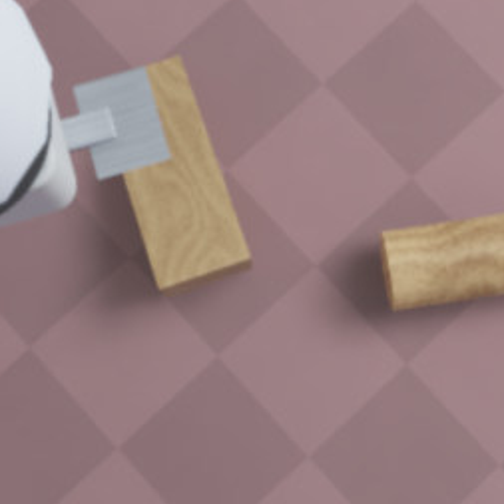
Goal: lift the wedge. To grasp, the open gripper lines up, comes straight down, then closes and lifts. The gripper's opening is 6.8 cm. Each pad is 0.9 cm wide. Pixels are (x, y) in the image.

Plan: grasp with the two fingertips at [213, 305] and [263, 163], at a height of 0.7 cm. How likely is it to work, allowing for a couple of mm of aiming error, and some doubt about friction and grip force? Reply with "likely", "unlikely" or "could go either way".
unlikely
